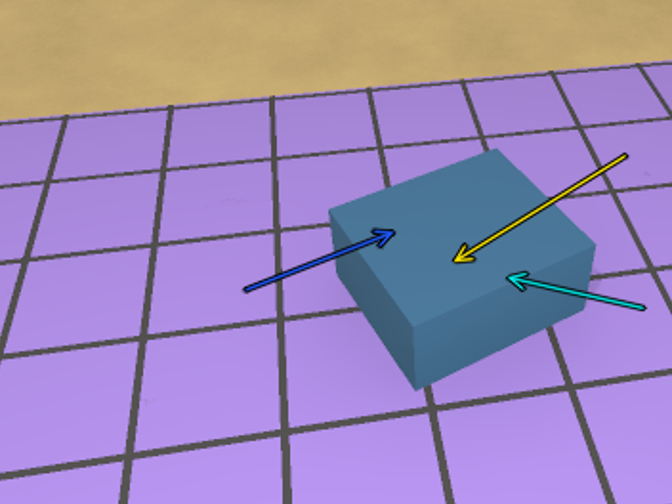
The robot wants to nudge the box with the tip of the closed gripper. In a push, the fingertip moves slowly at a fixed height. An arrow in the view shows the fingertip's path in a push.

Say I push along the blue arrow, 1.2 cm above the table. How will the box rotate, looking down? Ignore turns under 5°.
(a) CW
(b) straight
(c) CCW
a
